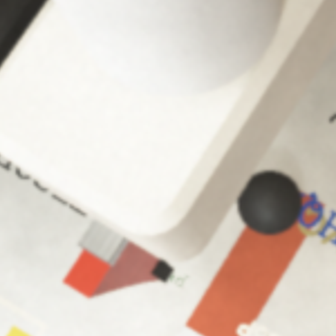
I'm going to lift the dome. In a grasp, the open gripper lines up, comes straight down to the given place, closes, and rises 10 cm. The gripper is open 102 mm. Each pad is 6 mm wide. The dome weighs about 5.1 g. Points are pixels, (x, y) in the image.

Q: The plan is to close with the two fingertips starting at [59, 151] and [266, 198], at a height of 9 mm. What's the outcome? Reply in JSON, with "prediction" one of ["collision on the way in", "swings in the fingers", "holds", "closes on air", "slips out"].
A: {"prediction": "collision on the way in"}
